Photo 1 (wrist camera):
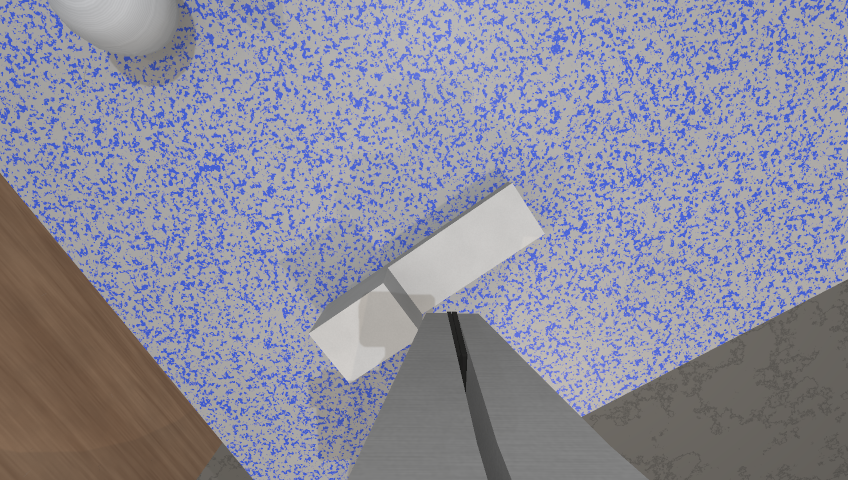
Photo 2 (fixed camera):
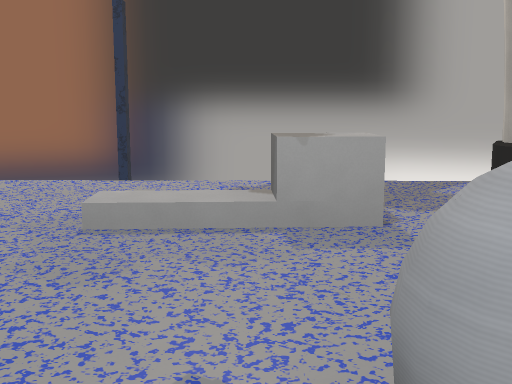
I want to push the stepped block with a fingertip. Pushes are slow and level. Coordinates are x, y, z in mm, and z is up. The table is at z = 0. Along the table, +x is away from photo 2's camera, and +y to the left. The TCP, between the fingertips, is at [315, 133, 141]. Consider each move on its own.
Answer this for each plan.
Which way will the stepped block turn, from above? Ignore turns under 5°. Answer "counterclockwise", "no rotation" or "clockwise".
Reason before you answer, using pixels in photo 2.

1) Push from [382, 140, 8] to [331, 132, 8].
Center of mass: [276, 187]
Path: [204, 190] to [211, 205]
Looking along the push, its line passes 33 mm right of the center of mass.
Pushing on the right turns it counterclockwise.
Answer: counterclockwise

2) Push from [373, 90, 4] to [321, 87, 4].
Center of mass: [276, 187]
Path: [288, 199] to [299, 216]
Looking along the push, its line passes 11 mm left of the center of mass.
Pushing on the left turns it clockwise.
Answer: clockwise

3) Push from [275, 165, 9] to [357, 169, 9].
Center of mass: [276, 187]
Path: [121, 225] to [149, 194]
Looking along the push, its line passes 69 mm left of the center of mass.
Pushing on the left turns it clockwise.
Answer: clockwise

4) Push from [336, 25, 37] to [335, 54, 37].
Center of mass: [276, 187]
Path: [418, 148] to [363, 148]
The line of the push goes through the center of mass.
That leaves almost no lever to turn it.
Answer: no rotation

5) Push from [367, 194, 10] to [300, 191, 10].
Center of mass: [276, 187]
Path: [107, 191] to [76, 213]
Looking along the push, its line passes 94 mm right of the center of mass.
Pushing on the right turns it counterclockwise.
Answer: counterclockwise

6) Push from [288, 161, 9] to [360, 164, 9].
Center of mass: [276, 187]
Path: [138, 221] to [158, 195]
Looking along the push, its line passes 64 mm left of the center of mass.
Pushing on the left turns it clockwise.
Answer: clockwise

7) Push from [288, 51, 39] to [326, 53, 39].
Center of mass: [276, 187]
Path: [390, 151] to [368, 144]
Looking along the push, its line passes 45 mm right of the center of mass.
Pushing on the right turns it counterclockwise.
Answer: counterclockwise

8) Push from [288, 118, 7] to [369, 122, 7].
Center of mass: [276, 187]
Path: [234, 223] to [233, 194]
Looking along the push, its line passes 22 mm left of the center of mass.
Pushing on the left turns it clockwise.
Answer: clockwise
